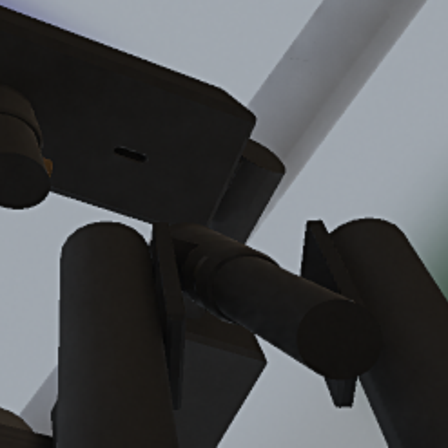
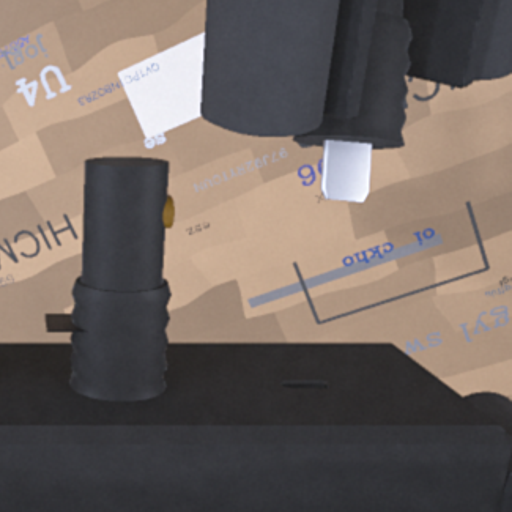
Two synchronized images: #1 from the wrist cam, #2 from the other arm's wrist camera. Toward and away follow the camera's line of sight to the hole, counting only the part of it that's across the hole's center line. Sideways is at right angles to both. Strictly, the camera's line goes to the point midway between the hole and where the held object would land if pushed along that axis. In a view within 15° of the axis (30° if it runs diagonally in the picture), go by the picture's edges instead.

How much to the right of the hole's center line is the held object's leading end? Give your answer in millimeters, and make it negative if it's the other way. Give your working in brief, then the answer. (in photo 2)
Tip at [343, 200], hole at [306, 384]
Gap along the axis ≈ 24.9 mm
Pushed straight in, it lands at [319, 397]
Its miss has a component of 15.2 px right
Scale that way ≈ 8.89 px/mm
Offset = 15.2 / 8.89 = 1.7 mm
So: +1.7
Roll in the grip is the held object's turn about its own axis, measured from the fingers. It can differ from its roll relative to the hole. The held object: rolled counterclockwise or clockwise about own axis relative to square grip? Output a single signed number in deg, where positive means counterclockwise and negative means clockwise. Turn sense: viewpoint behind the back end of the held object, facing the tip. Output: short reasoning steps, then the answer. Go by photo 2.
Across its tip, its midline runs from [325, 198] to [362, 202]
Square in the fingers, that would run from [329, 198] to [357, 202]
So it's rolled about 19° clockwise
So: -19
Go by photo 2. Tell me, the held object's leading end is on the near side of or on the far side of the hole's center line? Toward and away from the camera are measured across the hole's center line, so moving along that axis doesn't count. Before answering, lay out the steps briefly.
Photo 2: tip at [343, 200], hole at [306, 384]
Photo 1: tip at [166, 244], hole at [130, 155]
Let g be the gap along the axis, d the offset away from photo 2's camera, and s the offset to the right in photo 2
s ≈ 1.7 mm
In photo 2 it looks 21.2 mm out along the axis: 0.9 g + 0.44 d = 21.2
In photo 1 it looks -2.6 mm across the axis (right is positive): 0.99 d + 0.15 s = -2.6
Solving: g = 25.0 mm, d = -2.9 mm
So: Near side
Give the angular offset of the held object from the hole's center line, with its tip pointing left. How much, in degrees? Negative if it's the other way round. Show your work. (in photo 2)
Tip at [343, 200]
10 mm back along its center line: [349, 114]
If it were straight, that would be at [354, 112]
The difference has a component of 4.4 px left
At about 9.92 px/mm, that's 4.4 / 9.92 = 0.4 mm
Its back end leans asin(0.4 / 10) = 2° that way, so its tip points right
So: -2
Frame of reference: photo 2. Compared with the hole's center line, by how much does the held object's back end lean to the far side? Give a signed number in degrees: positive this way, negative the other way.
+16
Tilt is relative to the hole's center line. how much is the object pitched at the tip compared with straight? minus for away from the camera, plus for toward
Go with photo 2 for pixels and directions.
+16°
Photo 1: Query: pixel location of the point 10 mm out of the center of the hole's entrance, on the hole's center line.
[146, 178]
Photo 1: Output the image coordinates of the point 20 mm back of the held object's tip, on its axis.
[247, 288]
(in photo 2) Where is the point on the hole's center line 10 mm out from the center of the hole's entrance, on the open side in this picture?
[314, 311]
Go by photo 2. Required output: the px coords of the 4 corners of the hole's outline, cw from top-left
[281, 381], [326, 381], [331, 386], [285, 386]
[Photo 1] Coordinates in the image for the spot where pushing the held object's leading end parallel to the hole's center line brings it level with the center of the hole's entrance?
[124, 173]
